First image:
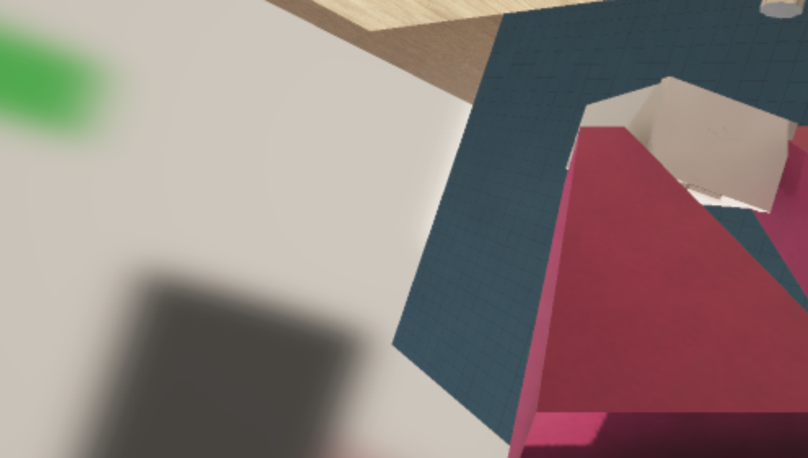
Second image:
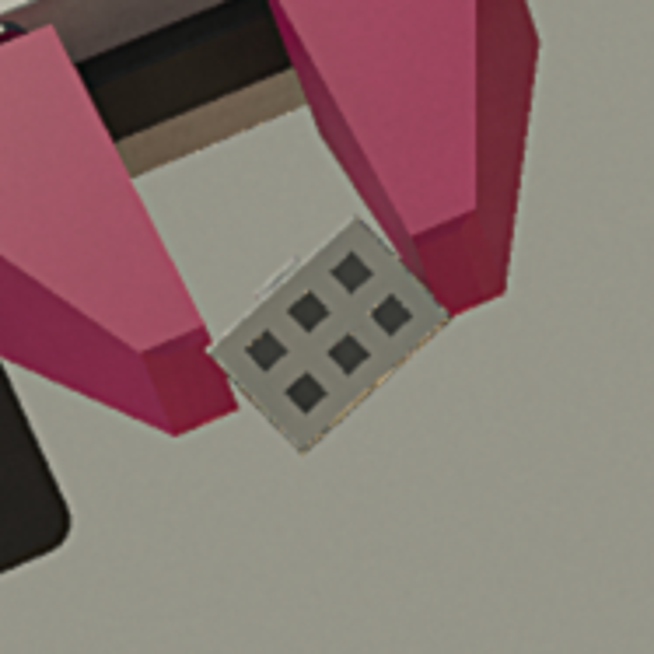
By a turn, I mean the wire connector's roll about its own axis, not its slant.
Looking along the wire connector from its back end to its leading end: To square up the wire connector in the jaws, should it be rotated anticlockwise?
Yes
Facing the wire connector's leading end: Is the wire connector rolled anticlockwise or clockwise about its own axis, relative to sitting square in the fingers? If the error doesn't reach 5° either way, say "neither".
Anticlockwise
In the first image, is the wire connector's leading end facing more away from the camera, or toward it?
Away
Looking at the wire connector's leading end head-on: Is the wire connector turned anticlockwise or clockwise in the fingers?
Anticlockwise
